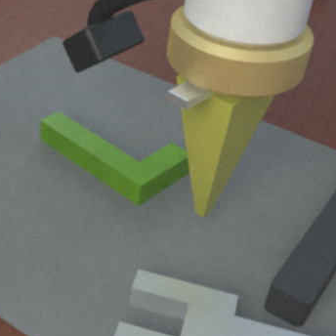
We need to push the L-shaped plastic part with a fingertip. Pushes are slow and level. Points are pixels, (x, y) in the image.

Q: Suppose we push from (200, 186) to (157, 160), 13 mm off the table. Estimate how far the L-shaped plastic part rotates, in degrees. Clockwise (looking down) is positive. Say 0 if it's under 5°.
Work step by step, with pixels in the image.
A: In the image, it goes mostly left.
The center of mass is at (113, 159). Projected to the push's height, it's at (114, 153).
The push's line passes above the center of mass.
Pushing left, above the center of mass, turns it counterclockwise.
Answer: -6
